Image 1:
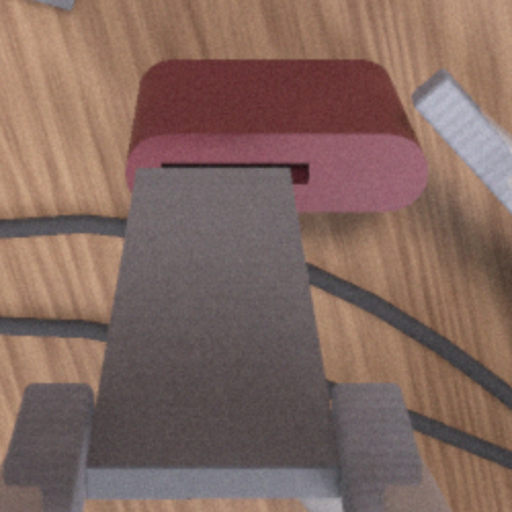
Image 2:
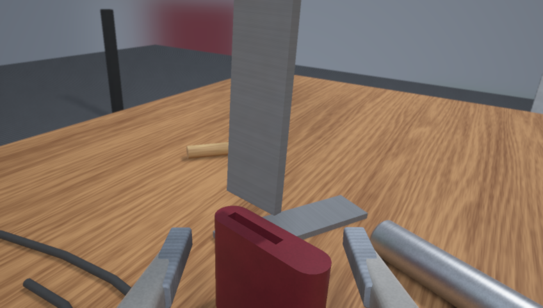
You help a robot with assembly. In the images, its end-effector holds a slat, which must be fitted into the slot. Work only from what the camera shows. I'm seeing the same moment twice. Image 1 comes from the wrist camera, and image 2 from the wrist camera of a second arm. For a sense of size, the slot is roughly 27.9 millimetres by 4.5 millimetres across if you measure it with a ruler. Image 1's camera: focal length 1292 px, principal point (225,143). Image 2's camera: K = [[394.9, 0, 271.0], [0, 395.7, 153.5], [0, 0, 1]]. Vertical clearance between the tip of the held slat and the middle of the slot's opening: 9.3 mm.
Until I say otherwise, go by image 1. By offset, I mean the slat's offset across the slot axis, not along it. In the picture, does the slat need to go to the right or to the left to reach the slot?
It needs to go to the right.
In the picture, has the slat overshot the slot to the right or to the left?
It has overshot to the left.
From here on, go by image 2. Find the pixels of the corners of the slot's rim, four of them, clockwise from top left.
(227,215), (235,212), (283,239), (275,244)
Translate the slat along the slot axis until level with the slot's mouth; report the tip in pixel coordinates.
(252,220)
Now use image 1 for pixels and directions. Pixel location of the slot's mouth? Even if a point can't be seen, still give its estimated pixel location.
(234,173)
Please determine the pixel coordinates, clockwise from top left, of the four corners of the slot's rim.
(160,162), (309,162), (308,184), (160,184)
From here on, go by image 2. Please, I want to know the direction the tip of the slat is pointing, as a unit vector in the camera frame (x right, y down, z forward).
[-0.07, 0.93, 0.36]
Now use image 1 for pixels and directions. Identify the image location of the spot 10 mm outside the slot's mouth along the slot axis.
(235,194)
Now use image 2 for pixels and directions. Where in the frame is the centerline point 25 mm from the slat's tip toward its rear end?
(256,143)
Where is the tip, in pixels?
(252,201)
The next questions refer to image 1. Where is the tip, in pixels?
(213,178)
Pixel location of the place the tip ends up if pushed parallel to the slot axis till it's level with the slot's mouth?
(213,159)
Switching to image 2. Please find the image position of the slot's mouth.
(254,227)
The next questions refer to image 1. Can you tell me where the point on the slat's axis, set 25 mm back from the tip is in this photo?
(213,229)
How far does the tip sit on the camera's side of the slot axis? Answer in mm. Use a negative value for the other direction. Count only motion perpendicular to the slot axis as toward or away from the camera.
+3
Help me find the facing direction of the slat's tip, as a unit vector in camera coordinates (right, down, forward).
[-0.01, -0.31, 0.95]
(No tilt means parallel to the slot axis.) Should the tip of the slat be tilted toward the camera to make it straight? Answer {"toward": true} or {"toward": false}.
{"toward": true}
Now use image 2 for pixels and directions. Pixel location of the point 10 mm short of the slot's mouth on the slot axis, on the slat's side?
(255,206)
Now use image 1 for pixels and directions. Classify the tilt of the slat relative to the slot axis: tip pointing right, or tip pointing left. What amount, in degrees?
0°
